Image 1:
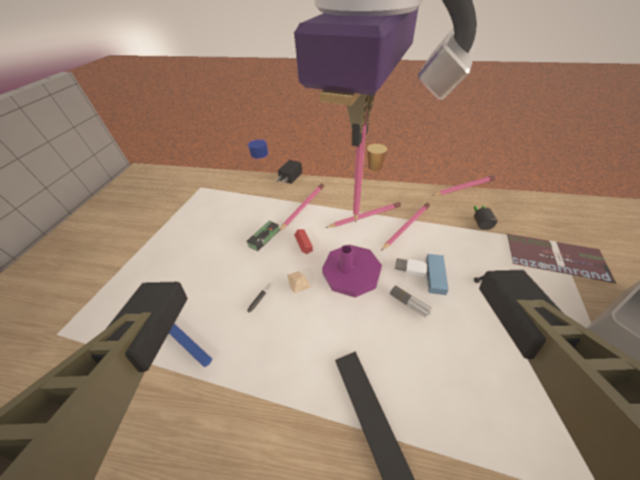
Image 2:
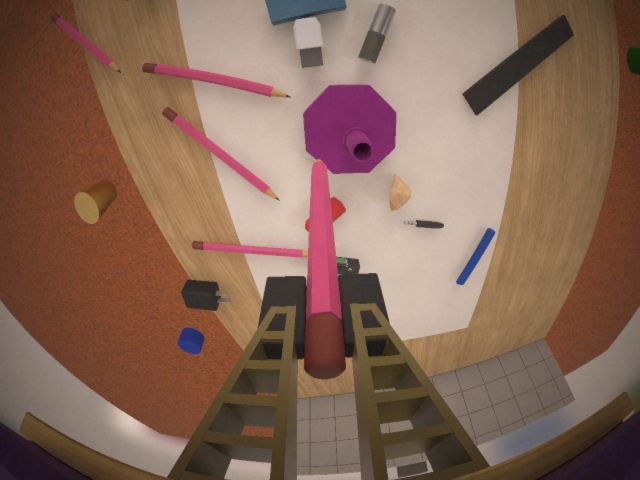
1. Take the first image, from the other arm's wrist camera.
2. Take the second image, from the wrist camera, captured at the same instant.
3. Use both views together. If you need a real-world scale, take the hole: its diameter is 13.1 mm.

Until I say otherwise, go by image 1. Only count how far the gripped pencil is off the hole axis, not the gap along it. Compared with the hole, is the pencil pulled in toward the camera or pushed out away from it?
Pushed out
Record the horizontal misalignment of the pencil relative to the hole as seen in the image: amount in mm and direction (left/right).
9.7 mm right
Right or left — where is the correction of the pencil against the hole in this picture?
Left
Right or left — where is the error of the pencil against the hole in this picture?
Right
